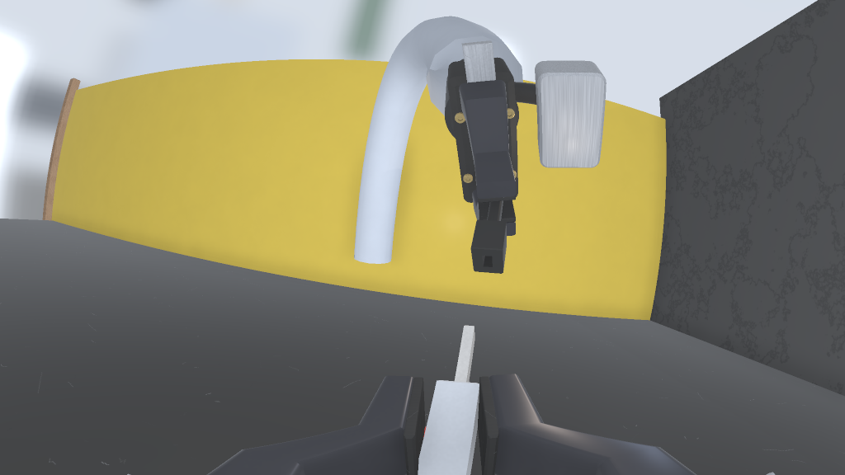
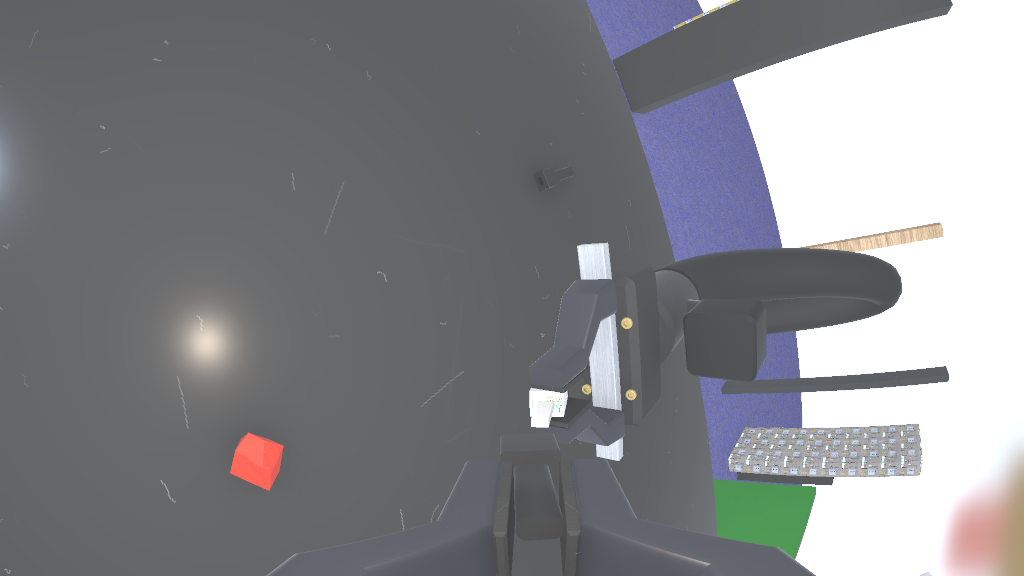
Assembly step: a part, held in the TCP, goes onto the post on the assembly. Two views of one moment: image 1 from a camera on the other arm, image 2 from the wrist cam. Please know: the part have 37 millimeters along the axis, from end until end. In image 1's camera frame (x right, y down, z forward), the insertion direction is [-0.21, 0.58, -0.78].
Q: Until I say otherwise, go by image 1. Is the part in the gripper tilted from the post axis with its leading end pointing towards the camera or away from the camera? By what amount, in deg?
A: away, 12.7°
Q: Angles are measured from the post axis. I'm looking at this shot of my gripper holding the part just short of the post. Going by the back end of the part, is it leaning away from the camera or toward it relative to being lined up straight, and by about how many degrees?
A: Toward the camera, 12.7°
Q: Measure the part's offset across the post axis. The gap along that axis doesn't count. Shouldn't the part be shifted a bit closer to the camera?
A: No
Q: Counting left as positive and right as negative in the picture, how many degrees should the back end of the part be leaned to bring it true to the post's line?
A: 3.2°
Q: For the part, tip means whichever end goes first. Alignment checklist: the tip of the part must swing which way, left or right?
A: right
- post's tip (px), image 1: (469, 330)
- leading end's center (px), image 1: (487, 261)
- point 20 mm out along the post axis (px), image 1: (476, 280)
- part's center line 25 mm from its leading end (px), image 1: (495, 208)
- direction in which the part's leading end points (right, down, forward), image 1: [-0.25, 0.74, -0.62]
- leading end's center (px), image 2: (527, 453)
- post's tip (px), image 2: (539, 423)
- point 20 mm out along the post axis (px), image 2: (529, 450)
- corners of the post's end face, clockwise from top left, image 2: (532, 421), (546, 421), (546, 426), (532, 426)
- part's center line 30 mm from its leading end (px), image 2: (537, 510)
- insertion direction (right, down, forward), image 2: [0.19, -0.04, 0.98]
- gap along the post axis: 28.1 mm
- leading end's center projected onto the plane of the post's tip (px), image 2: (542, 415)
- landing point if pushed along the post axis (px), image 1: (480, 329)
